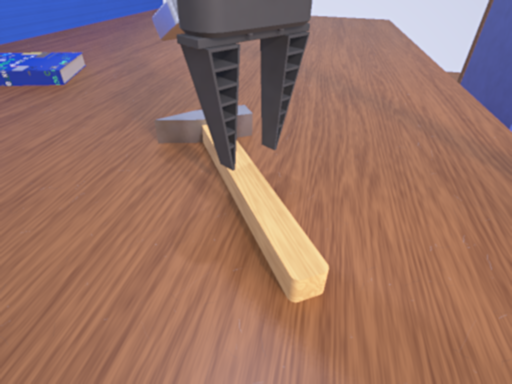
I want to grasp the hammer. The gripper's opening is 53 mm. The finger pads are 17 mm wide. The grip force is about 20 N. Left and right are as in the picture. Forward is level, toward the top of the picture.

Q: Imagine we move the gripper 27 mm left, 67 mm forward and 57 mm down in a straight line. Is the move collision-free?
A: No.
